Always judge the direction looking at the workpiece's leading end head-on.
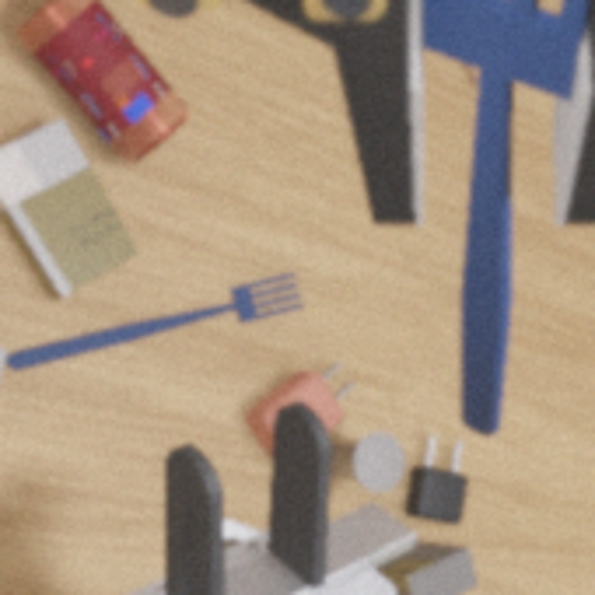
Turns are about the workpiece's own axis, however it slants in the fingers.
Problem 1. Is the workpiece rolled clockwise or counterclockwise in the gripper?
Counterclockwise
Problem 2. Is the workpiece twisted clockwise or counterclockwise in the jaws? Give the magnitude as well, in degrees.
24° counterclockwise
